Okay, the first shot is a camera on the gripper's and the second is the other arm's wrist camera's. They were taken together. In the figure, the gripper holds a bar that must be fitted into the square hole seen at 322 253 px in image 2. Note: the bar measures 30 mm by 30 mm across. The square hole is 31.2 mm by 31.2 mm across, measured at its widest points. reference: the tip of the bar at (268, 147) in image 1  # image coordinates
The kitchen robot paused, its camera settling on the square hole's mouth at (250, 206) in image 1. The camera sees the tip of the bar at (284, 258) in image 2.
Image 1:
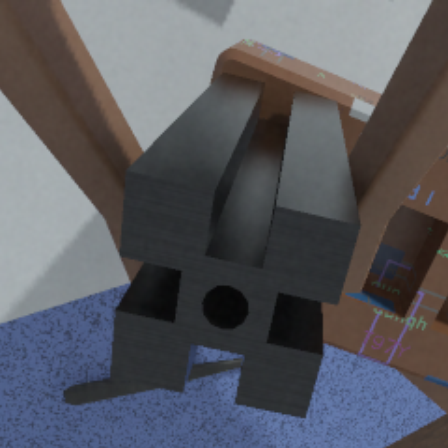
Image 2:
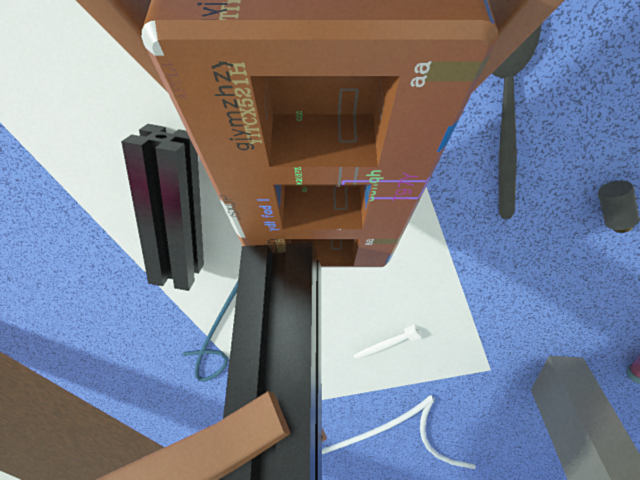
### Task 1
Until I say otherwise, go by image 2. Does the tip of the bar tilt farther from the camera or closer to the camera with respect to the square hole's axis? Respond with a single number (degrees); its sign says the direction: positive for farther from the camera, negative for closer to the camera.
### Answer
1
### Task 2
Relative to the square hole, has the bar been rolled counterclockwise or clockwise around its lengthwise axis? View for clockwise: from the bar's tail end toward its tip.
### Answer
Counterclockwise
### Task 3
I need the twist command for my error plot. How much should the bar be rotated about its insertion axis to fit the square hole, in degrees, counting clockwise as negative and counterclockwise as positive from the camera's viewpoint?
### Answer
-7°
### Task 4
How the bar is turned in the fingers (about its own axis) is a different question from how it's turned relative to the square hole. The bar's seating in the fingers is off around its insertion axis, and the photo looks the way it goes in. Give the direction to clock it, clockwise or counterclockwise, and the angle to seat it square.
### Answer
counterclockwise, 11°
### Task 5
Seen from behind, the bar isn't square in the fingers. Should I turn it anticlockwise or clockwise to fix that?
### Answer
anticlockwise
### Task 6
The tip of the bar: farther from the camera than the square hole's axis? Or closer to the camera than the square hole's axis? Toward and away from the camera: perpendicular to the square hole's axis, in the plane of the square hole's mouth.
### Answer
Farther
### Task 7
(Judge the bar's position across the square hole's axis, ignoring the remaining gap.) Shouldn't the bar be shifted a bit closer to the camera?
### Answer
Yes
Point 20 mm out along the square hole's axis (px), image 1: (242, 227)
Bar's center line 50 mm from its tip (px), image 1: (255, 196)
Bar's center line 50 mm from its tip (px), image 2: (278, 376)
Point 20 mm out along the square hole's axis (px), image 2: (322, 296)
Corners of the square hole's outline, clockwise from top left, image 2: (284, 239), (360, 239), (353, 265), (290, 265)
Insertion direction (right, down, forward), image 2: [0.00, -0.91, 0.42]
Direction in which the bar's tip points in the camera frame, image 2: [0.00, -0.90, 0.44]
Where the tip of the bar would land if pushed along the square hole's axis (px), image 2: (284, 254)
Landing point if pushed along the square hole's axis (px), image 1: (268, 146)
